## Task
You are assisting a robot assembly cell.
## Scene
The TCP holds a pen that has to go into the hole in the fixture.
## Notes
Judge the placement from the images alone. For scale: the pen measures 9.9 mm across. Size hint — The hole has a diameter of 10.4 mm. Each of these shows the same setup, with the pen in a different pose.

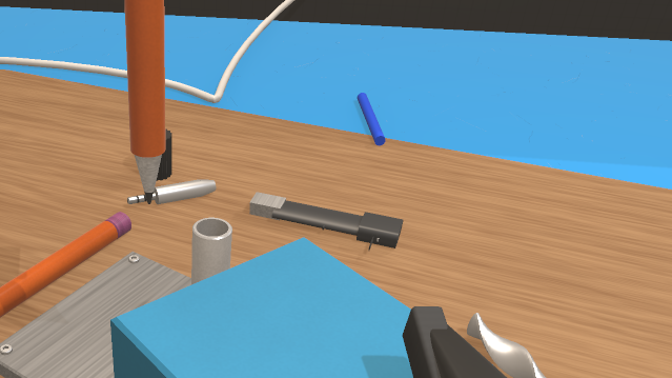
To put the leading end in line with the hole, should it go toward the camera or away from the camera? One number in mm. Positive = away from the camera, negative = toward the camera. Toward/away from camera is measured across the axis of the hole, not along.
11.3
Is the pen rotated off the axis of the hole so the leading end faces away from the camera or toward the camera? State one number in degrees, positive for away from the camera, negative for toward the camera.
0
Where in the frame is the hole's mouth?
(212, 227)
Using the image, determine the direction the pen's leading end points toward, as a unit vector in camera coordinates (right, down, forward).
[0.00, 0.78, 0.62]

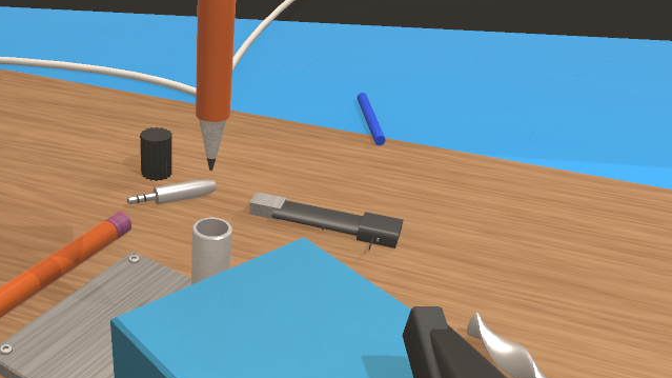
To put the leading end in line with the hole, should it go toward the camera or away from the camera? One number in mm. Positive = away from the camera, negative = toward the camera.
3.9
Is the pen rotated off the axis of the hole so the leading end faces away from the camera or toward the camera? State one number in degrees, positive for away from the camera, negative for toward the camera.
0
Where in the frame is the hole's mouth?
(212, 227)
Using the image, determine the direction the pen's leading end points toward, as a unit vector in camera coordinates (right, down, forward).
[0.00, 0.78, 0.62]

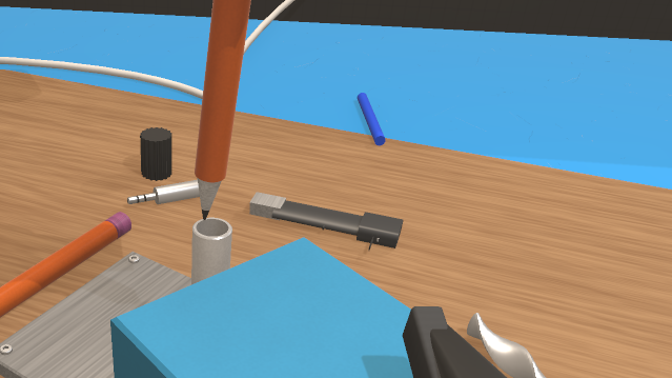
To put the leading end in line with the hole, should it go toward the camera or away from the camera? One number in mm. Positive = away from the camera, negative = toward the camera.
-4.7
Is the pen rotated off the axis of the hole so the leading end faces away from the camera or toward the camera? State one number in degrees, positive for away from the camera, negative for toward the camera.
5
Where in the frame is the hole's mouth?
(212, 227)
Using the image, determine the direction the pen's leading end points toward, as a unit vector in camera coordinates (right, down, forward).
[-0.07, 0.73, 0.68]

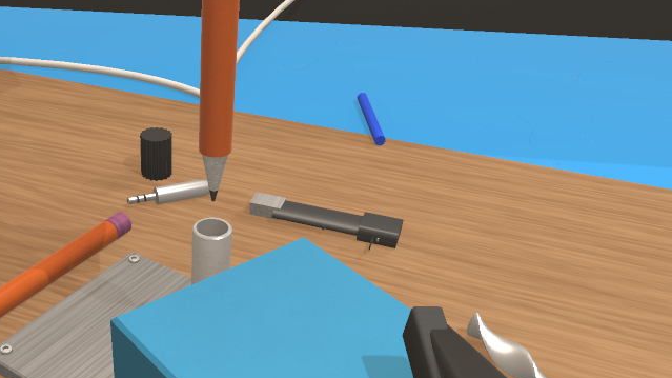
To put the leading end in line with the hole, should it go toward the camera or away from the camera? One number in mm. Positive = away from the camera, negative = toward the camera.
0.0
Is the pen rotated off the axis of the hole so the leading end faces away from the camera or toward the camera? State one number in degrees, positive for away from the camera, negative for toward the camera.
0
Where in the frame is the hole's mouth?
(212, 227)
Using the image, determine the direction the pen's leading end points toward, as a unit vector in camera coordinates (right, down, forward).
[0.00, 0.78, 0.62]

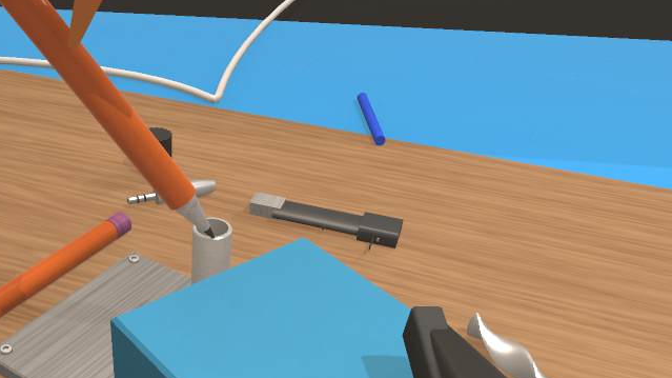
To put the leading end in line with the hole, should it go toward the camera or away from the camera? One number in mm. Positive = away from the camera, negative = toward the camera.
6.4
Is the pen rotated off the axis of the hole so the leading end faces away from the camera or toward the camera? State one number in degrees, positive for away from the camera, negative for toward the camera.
4
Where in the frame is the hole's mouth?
(212, 227)
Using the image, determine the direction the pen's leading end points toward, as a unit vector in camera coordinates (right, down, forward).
[0.57, 0.63, 0.52]

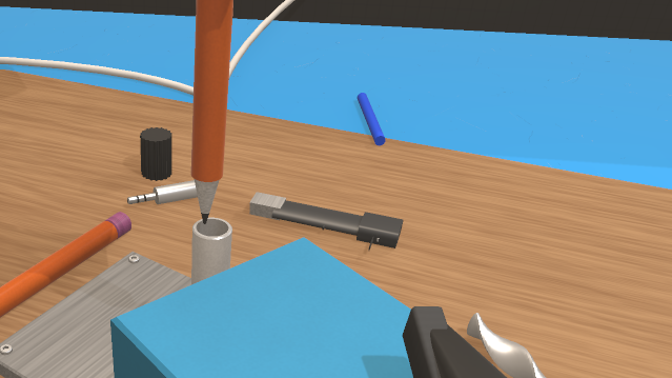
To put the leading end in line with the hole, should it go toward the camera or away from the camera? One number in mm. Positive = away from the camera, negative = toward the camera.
-1.0
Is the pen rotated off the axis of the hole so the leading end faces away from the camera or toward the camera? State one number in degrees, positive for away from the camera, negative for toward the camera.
-1
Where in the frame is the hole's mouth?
(212, 227)
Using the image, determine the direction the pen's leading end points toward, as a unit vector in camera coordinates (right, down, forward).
[-0.02, 0.79, 0.61]

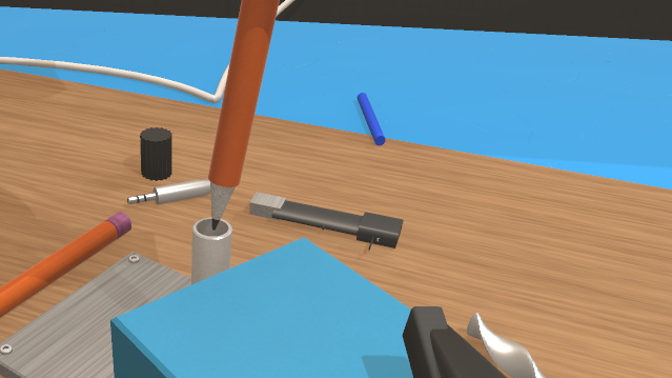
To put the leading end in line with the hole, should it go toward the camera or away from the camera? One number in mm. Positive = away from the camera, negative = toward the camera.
1.4
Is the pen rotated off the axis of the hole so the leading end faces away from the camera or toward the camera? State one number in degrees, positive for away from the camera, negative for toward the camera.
-4
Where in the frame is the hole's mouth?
(212, 227)
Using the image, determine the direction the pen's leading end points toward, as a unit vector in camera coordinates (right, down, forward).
[-0.15, 0.81, 0.57]

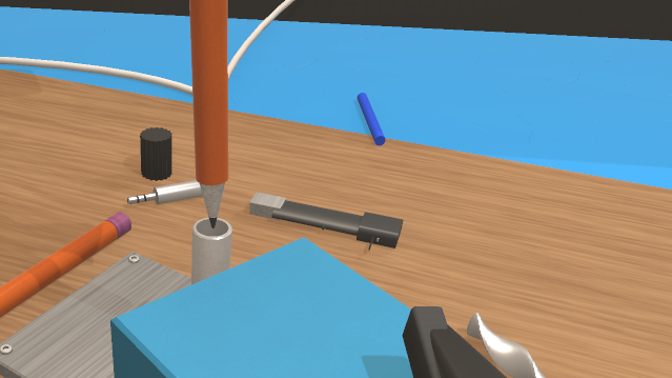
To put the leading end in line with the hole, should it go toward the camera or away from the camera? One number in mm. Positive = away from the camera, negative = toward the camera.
4.2
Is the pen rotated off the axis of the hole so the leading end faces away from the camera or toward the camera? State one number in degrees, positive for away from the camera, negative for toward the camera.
-1
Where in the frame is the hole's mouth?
(212, 227)
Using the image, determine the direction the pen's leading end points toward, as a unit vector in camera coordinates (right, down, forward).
[0.05, 0.79, 0.61]
